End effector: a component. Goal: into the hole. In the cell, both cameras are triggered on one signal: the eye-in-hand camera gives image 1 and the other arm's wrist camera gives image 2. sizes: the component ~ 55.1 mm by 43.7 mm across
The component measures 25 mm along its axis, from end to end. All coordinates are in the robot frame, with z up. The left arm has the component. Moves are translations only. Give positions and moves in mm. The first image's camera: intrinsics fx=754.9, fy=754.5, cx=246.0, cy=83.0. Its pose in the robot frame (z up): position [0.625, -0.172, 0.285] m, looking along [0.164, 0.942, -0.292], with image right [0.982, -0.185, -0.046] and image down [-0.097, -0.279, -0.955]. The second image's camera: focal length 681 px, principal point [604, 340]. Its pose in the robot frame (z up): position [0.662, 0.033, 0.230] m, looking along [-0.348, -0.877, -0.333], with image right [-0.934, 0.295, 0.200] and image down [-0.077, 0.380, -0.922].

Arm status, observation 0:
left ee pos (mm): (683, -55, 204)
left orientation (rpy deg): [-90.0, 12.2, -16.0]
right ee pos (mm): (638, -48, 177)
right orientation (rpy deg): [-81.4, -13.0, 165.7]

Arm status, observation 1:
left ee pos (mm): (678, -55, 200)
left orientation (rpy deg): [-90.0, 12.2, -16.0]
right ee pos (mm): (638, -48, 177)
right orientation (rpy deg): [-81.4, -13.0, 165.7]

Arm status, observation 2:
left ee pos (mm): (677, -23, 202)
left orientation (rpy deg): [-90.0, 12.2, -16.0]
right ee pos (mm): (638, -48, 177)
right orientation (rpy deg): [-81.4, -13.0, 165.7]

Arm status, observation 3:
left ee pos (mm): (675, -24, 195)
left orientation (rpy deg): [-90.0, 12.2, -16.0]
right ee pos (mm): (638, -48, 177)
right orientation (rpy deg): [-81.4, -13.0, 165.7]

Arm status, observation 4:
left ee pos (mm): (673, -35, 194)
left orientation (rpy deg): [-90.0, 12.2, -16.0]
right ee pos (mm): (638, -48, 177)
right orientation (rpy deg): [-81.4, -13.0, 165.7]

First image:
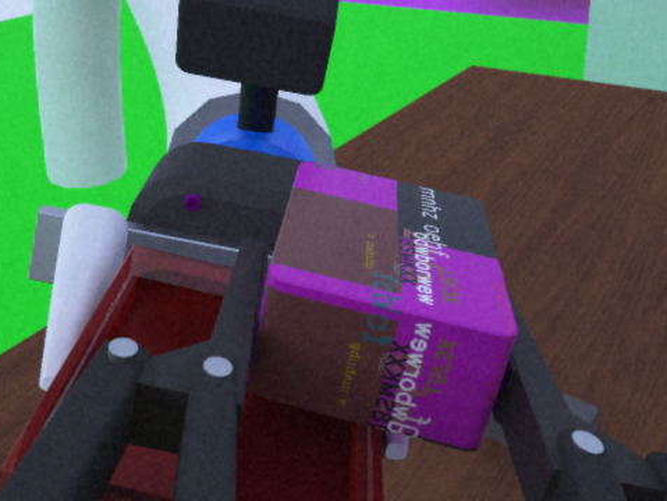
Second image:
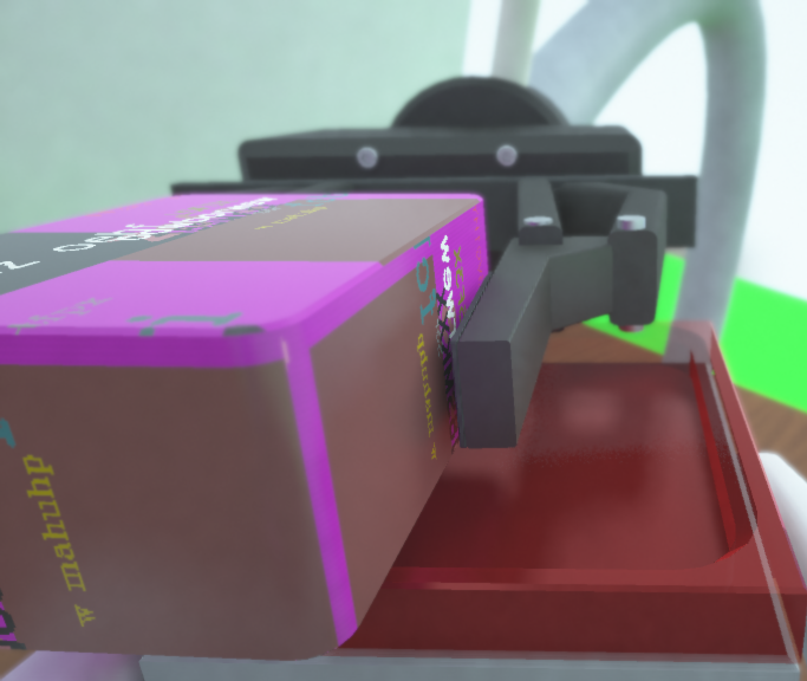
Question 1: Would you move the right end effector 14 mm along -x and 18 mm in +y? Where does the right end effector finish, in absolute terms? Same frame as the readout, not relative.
(624, -30, 177)
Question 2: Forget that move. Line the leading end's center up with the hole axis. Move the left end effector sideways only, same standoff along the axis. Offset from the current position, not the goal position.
(-30, -9, 6)
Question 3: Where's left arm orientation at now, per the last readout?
[-90.0, 12.2, -16.0]
